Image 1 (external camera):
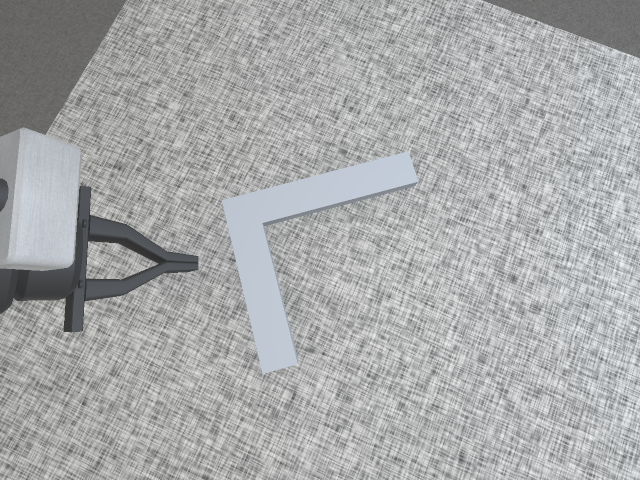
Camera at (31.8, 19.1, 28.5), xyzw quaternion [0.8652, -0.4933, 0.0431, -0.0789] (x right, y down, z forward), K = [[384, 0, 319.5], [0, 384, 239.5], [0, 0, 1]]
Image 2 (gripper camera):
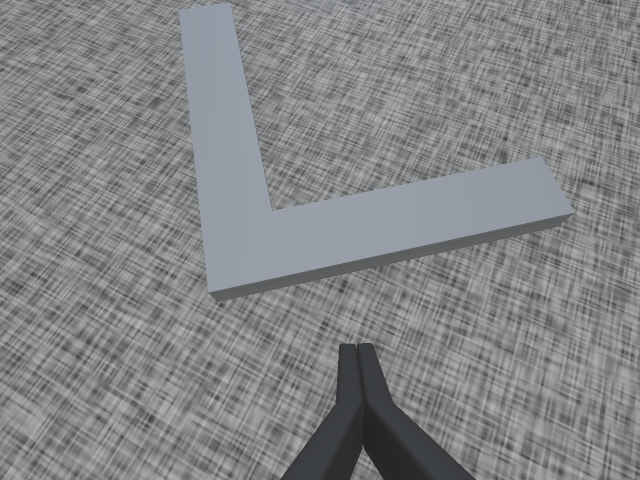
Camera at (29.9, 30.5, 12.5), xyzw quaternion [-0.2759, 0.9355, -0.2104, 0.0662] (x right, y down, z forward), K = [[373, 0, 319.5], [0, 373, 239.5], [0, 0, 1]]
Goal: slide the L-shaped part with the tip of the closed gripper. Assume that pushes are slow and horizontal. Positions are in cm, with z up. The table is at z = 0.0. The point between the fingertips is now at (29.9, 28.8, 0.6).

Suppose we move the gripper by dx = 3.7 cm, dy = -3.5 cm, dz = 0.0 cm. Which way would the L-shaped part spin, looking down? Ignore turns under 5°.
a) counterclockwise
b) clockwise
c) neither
c

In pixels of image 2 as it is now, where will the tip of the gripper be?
(317, 222)

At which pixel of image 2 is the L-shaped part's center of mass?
(299, 161)

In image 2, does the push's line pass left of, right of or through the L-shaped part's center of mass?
Through it

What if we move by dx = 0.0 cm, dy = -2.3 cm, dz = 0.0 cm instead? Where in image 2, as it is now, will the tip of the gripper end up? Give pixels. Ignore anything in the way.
(391, 303)

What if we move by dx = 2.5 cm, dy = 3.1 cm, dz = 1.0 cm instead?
(217, 410)

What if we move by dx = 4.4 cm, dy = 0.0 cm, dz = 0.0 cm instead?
(241, 290)
